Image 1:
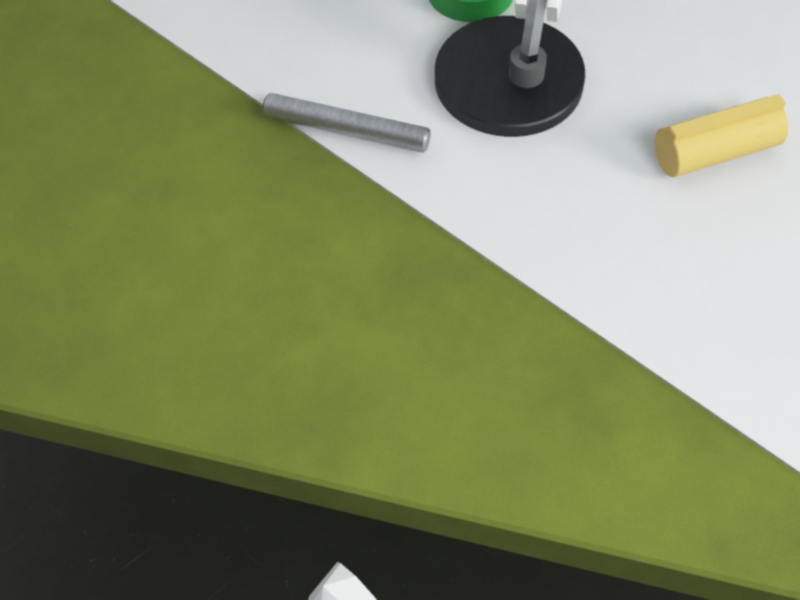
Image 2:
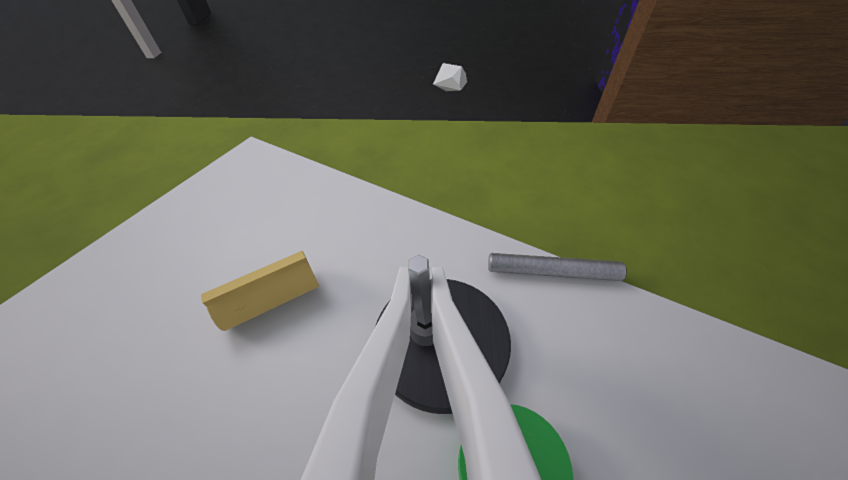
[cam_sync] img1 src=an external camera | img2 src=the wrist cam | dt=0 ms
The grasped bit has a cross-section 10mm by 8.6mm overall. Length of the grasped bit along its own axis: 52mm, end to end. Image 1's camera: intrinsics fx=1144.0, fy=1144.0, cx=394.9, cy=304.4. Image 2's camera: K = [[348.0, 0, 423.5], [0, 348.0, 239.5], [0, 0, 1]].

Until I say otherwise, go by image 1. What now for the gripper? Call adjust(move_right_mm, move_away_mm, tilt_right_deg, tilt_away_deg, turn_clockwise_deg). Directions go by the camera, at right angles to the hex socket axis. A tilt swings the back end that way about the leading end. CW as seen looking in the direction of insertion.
adjust(-0.1, 0.0, -2, -2, 1)

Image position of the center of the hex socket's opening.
[528, 56]

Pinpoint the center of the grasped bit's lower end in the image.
[529, 50]

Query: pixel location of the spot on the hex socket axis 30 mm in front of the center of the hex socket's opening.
[533, 12]

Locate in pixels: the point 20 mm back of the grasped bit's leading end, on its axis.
[534, 19]

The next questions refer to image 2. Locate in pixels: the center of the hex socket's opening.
[425, 320]

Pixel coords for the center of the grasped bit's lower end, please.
[425, 316]

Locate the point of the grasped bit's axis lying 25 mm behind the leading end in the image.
[422, 294]

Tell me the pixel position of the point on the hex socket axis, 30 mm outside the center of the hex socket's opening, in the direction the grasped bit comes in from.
[424, 291]

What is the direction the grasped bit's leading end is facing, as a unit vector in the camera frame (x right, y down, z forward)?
[0.06, 0.60, 0.80]

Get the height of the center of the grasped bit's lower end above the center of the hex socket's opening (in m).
0.0045 m

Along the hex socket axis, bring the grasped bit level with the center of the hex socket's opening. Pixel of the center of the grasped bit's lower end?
[425, 320]

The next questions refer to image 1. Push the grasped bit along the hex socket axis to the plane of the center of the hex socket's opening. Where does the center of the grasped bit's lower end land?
[528, 56]
